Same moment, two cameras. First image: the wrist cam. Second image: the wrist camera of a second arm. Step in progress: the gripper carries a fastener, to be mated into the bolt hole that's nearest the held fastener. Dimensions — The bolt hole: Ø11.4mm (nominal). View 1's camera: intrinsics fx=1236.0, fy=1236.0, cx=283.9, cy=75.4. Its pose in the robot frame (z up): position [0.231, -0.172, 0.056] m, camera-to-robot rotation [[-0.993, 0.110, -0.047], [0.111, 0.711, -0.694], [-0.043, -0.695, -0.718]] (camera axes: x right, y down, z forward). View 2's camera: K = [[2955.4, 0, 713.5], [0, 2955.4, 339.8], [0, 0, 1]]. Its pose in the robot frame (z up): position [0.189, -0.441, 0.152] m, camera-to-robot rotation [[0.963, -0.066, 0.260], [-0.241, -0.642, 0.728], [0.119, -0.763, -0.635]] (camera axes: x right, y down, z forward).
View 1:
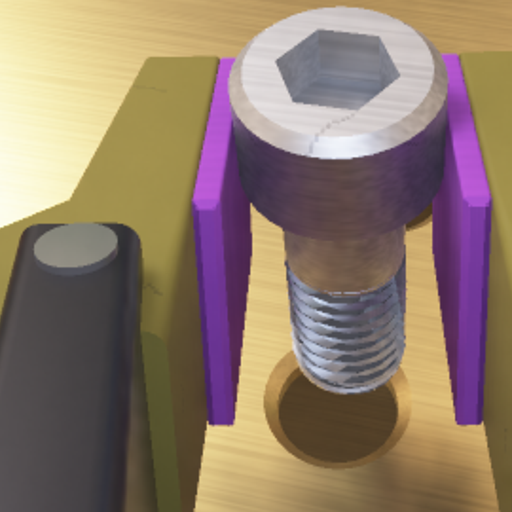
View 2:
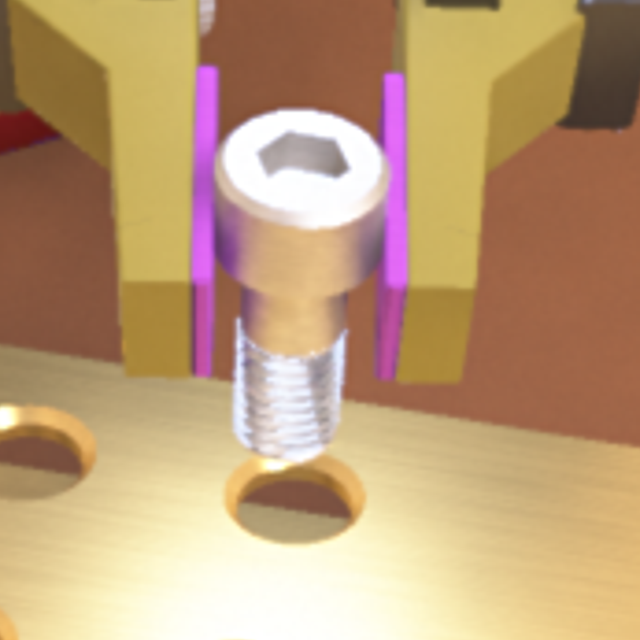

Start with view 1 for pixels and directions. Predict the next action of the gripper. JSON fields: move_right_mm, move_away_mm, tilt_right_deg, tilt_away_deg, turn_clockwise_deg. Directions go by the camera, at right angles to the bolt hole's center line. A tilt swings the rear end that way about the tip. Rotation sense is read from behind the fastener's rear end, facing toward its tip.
{"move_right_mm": -1.1, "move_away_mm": 0.0, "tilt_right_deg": 1, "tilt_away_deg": -3, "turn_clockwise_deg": 0}
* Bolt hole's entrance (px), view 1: (337, 399)
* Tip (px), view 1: (349, 349)
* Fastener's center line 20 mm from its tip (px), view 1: (342, 198)
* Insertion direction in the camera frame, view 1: [0.04, 0.69, 0.72]
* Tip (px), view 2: (285, 429)
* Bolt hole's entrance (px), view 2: (294, 496)
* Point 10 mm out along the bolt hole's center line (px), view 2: (297, 420)
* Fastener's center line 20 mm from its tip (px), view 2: (295, 275)
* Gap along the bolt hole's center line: 8.8 mm
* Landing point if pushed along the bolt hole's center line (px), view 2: (283, 496)
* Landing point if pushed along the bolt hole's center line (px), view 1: (349, 399)
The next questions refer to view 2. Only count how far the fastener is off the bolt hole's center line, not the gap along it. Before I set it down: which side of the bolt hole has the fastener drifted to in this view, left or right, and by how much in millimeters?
Left, 1.1 millimeters
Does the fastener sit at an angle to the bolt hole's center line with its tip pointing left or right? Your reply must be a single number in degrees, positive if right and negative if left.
-1
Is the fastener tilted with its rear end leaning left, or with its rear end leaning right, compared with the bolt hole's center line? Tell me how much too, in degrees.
1 degree right
